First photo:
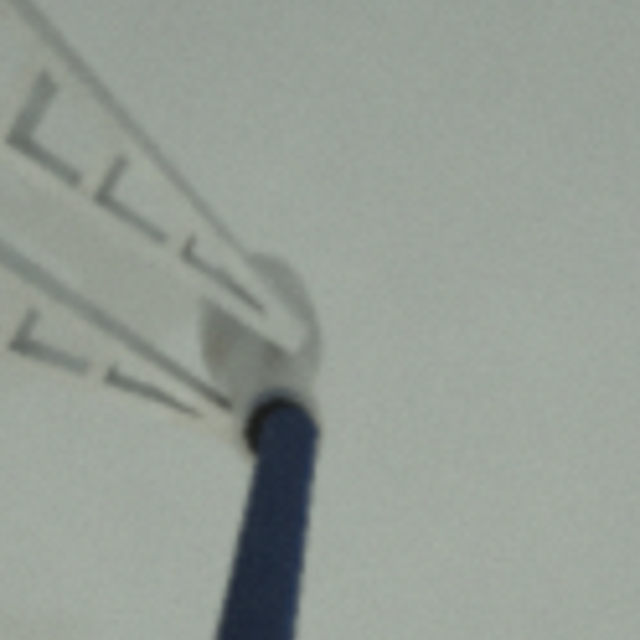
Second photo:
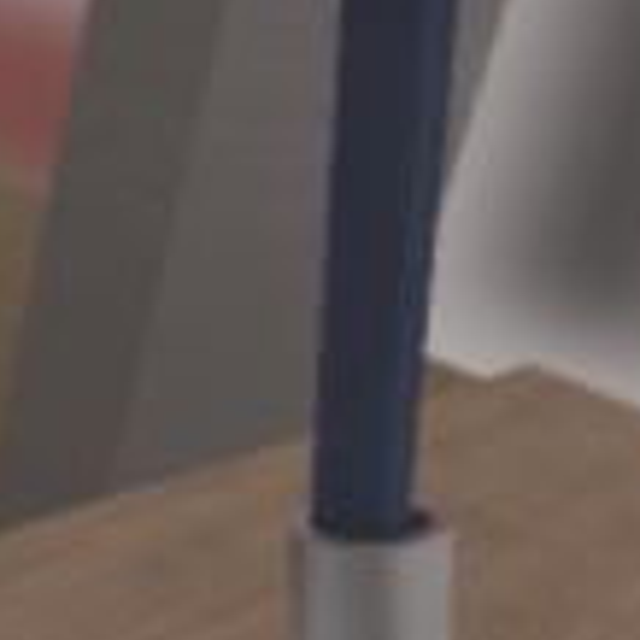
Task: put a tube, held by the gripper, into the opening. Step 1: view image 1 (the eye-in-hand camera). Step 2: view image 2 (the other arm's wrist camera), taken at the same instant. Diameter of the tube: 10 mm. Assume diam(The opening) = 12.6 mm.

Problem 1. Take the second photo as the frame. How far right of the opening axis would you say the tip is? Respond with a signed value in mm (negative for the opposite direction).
-1
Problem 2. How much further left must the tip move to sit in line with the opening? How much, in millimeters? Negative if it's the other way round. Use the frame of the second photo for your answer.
-1
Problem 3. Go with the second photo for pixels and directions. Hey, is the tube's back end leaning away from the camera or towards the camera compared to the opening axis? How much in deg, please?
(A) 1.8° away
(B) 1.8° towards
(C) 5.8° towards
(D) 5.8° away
C
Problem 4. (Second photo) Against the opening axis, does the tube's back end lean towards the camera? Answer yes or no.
Yes
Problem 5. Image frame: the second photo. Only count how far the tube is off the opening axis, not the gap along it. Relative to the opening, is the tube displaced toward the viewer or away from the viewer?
Away from the viewer
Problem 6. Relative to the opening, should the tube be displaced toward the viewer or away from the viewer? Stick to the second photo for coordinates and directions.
Toward the viewer
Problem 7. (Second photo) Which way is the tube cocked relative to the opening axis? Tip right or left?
Left
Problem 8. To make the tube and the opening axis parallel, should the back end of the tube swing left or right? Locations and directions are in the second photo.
Left
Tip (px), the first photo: (290, 434)
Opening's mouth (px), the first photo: (279, 432)
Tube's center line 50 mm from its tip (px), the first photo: (271, 544)
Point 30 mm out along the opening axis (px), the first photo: (291, 492)
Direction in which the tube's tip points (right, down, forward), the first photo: [0.10, -0.45, 0.89]
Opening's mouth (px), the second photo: (370, 520)
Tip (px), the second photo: (360, 508)
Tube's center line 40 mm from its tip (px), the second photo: (393, 76)
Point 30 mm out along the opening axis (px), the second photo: (371, 200)
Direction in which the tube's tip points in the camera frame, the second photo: [-0.05, 0.85, 0.53]
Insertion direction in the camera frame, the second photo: [0.02, 0.90, 0.44]
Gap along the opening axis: 1 mm
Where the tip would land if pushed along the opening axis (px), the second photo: (360, 515)
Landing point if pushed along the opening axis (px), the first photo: (290, 432)
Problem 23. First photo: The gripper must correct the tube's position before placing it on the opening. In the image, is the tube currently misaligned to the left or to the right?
To the right
